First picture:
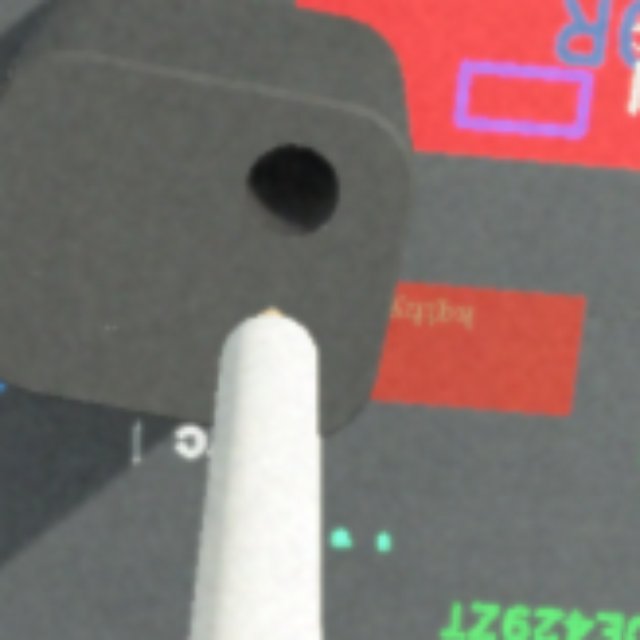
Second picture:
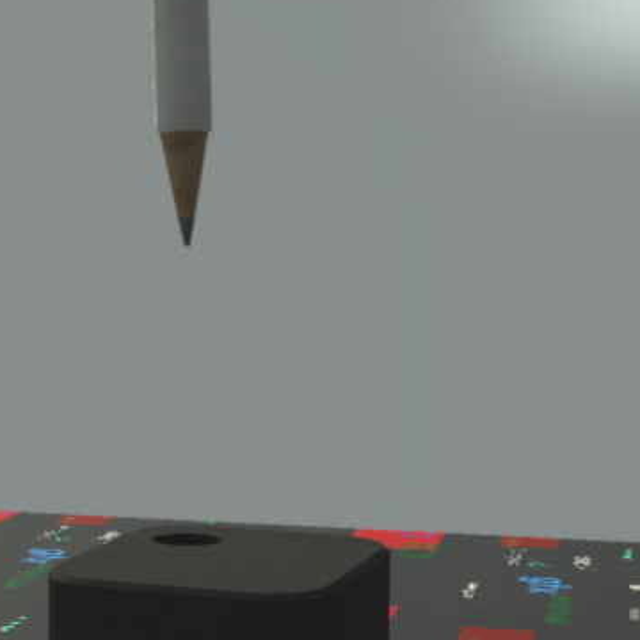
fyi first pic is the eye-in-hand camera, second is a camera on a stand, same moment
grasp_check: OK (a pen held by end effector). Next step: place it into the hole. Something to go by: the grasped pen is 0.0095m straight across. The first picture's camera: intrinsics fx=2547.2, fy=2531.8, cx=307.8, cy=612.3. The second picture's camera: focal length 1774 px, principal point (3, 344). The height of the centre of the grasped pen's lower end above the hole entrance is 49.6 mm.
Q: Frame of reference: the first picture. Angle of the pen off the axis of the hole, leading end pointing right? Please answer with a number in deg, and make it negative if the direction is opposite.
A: 0

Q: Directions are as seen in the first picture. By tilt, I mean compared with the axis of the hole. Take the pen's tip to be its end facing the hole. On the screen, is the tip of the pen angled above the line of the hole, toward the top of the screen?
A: No

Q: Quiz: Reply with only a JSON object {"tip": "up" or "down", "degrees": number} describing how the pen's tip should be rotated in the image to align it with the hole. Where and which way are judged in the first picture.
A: {"tip": "up", "degrees": 2}

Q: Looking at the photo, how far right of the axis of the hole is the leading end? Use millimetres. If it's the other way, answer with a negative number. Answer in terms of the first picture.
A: -2

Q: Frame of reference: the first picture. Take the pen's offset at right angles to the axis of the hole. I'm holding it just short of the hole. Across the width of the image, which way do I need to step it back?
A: To the right.

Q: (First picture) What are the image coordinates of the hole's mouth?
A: (292, 191)

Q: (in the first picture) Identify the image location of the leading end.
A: (271, 311)

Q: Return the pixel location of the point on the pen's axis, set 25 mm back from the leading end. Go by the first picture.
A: (267, 379)

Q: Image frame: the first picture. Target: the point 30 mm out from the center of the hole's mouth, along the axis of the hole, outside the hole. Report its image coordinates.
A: (288, 257)

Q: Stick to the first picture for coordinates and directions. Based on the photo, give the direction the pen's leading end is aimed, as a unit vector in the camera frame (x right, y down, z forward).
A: [0.00, -0.38, 0.93]

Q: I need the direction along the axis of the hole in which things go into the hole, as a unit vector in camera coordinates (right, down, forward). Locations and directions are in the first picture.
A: [0.01, -0.40, 0.92]

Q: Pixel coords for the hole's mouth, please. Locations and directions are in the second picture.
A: (186, 539)

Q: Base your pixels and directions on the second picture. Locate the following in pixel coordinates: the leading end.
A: (187, 245)

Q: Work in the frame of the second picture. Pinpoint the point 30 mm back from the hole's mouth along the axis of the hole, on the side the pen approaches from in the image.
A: (186, 362)

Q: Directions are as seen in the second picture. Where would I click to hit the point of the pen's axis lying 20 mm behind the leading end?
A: (183, 125)

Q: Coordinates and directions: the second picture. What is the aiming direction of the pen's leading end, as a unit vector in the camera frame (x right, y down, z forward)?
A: [0.03, 1.00, 0.05]

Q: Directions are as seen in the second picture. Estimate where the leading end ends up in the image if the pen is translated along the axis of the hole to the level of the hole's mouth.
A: (187, 541)

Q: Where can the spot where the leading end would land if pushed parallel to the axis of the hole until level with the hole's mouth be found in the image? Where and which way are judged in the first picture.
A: (279, 194)
